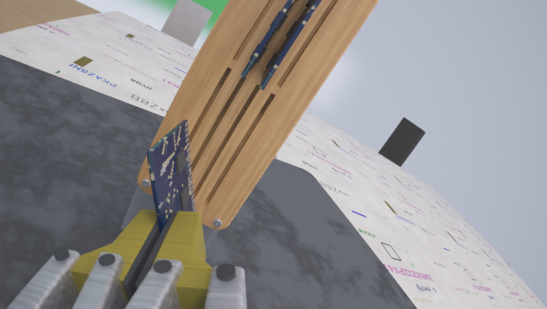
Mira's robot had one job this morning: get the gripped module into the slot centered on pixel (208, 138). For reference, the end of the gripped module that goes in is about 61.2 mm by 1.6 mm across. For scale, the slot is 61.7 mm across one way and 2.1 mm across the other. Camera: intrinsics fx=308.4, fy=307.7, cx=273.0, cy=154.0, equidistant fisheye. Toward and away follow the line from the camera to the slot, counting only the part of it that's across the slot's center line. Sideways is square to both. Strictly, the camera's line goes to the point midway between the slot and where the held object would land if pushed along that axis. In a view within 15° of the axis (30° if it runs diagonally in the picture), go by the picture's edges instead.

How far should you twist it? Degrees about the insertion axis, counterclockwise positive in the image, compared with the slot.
-31

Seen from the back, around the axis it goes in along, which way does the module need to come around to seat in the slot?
Clockwise

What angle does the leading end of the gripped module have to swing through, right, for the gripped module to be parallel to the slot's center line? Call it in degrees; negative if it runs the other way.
-1

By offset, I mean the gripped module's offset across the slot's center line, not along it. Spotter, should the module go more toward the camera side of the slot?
Yes

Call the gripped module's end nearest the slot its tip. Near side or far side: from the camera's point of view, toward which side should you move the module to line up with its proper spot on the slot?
Near side

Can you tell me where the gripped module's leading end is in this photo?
(191,192)

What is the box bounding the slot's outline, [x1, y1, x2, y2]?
[177, 76, 245, 192]

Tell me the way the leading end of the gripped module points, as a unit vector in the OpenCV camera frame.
[0.01, -0.34, 0.94]

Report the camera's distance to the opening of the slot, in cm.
13.3 cm

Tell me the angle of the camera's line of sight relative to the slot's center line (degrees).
21°

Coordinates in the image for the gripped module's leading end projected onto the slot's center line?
(200,150)

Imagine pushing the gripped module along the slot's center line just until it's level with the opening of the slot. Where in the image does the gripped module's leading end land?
(199,177)

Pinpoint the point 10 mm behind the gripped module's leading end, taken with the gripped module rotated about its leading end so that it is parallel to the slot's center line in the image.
(186,204)
